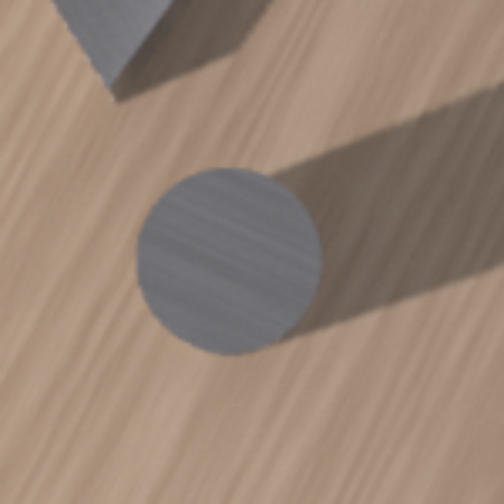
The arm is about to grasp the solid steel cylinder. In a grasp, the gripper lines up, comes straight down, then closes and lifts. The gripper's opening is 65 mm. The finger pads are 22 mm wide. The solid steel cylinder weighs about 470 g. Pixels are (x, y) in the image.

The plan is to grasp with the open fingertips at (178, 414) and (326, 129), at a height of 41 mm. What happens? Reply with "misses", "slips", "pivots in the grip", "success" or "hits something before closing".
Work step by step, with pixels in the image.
Way in: clear.
The fingers overlap it by 20 mm from their tips.
Width at the pads: 35 mm
Once gripped, the pads press on it head-on.
Weight: about 470 g
Center of mass: (229, 268), 5 mm horizontally from the middle of where it's gripped
The pads can hold that.
Answer: success
